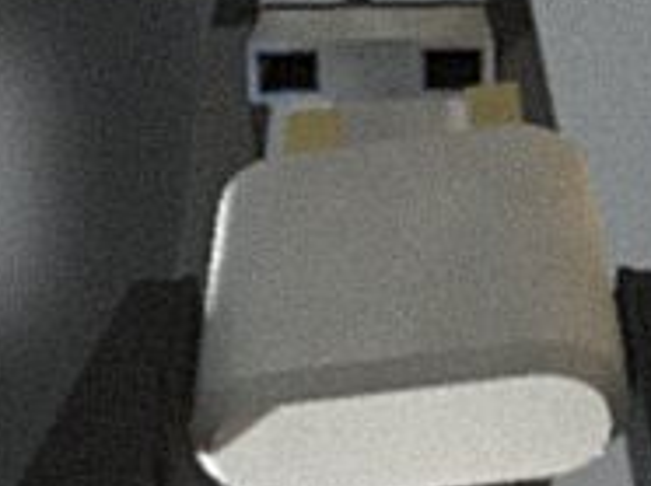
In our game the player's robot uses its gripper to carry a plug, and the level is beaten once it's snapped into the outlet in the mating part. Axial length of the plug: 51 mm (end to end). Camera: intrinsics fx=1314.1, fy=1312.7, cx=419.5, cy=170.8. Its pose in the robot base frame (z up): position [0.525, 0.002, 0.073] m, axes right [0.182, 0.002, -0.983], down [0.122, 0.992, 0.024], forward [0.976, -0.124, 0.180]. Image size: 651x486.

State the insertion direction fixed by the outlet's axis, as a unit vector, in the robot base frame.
[0.87, -0.47, 0.17]

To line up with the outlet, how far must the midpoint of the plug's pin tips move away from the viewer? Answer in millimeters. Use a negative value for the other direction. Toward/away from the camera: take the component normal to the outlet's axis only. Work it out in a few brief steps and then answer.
Tip at [403, 107], outlet at [370, 70]
Gap along the axis ≈ 15.2 mm
Pushed straight in, it lands at [403, 72]
Its miss has a component of 1.2 px away from the viewer
Scale that way ≈ 7.2 px/mm
Offset = 1.2 / 7.2 = 0.2 mm
Answer: -0.2

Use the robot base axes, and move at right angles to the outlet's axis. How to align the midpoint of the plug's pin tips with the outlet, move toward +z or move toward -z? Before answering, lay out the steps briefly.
Move to the right ≈ -4.4 mm, along [0.21, 0.03, -0.98]
Move away from the viewer ≈ -0.2 mm, along [0.45, 0.88, 0.13]
z: -4.4 × -0.98 + -0.2 × 0.13 = 4.3 mm
Answer: +z

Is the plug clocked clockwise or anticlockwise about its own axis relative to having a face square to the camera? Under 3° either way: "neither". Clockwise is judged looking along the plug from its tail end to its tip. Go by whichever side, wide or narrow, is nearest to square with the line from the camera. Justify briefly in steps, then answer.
Across its tip, its midline runs from [290, 123] to [518, 91]
Square to the camera, that would run from [288, 109] to [519, 105]
So it's rolled about 9° anticlockwise
Answer: Anticlockwise

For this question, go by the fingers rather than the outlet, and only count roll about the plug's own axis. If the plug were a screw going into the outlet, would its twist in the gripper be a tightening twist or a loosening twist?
It would be a loosening twist of 9 degrees.

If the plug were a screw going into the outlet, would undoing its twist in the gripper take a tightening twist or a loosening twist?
It would take a tightening twist of 9 degrees.

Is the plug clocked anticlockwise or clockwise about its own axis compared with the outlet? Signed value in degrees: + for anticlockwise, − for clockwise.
9

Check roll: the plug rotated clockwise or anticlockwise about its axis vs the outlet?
Anticlockwise

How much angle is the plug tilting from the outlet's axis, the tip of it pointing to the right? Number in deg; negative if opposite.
-1

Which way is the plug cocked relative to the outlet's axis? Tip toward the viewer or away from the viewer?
Toward
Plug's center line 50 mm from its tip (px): [410, 432]
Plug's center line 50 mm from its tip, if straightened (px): [405, 284]
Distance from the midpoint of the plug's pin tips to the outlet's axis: 4.4 mm
